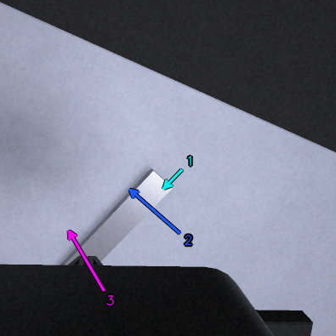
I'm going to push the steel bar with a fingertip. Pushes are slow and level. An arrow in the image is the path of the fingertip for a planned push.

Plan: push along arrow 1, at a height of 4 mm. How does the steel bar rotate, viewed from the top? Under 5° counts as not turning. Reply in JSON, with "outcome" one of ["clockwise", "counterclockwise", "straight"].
{"outcome": "straight"}
